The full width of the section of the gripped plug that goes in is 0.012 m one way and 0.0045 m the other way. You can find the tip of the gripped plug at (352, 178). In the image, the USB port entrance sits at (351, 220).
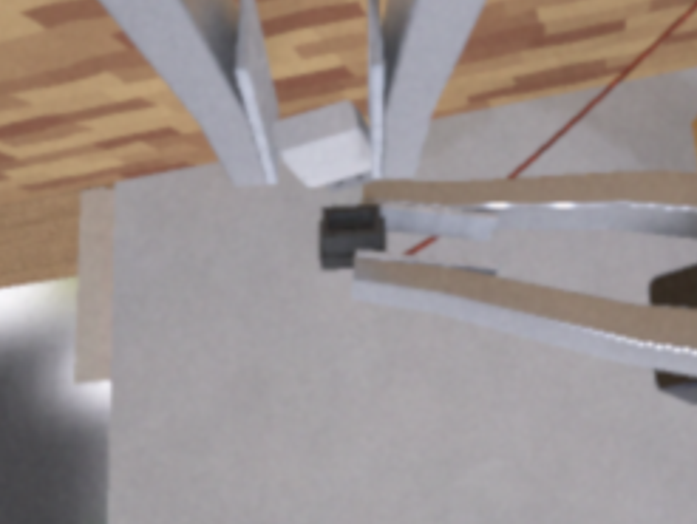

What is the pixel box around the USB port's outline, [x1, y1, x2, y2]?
[328, 210, 374, 230]
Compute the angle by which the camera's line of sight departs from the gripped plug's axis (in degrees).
21°
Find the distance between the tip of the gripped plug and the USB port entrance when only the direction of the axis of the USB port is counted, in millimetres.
23.9 mm
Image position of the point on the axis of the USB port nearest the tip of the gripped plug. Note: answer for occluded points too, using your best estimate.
(348, 184)
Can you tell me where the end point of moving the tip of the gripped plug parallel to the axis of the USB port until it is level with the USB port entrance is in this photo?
(355, 215)
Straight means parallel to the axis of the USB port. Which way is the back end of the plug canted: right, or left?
It's canted left.
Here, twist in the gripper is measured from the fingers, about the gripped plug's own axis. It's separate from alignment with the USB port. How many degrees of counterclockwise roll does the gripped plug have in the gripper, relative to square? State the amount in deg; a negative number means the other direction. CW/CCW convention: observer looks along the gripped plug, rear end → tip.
12
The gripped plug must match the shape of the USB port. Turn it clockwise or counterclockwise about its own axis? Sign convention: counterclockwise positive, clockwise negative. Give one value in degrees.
-11
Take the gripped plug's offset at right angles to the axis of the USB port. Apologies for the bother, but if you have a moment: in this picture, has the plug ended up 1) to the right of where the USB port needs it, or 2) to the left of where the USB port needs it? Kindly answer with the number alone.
1
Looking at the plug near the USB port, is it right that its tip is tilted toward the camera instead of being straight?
No
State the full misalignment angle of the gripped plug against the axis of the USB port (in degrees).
13°
